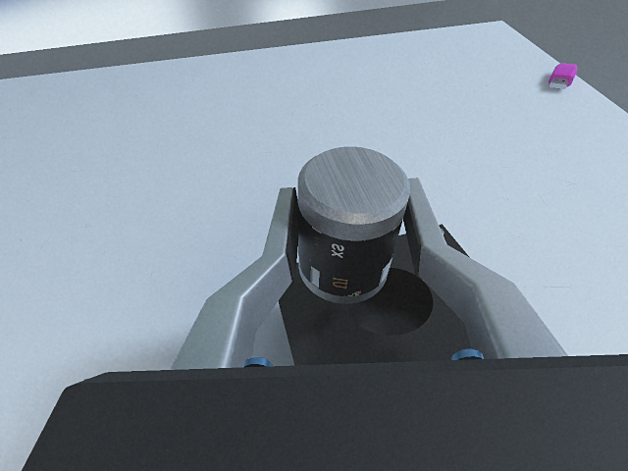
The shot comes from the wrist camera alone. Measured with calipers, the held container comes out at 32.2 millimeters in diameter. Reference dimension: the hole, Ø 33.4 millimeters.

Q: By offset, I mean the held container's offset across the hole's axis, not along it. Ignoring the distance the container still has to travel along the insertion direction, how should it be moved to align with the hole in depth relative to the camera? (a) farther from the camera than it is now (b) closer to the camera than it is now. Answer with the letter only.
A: b
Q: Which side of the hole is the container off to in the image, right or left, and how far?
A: Left, 16.4 mm
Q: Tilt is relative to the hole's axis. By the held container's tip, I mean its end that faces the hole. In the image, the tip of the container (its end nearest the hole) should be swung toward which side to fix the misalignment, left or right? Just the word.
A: right
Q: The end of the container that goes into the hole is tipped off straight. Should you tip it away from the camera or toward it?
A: toward
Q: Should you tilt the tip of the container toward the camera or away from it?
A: toward
